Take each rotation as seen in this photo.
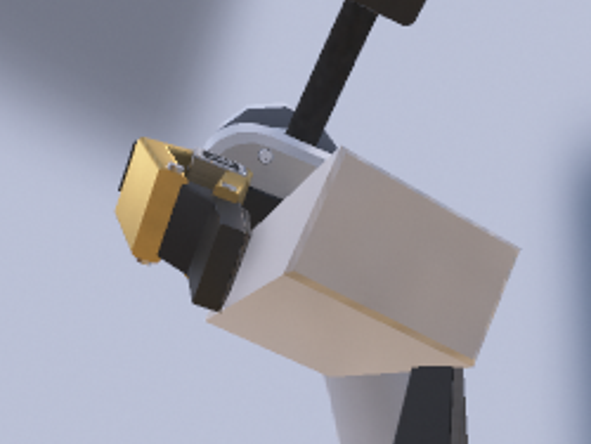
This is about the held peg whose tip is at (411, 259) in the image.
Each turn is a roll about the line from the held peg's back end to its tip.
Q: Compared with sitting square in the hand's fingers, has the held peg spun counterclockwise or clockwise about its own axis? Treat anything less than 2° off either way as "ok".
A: clockwise
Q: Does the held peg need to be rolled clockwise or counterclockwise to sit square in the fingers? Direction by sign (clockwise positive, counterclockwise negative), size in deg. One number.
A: -7
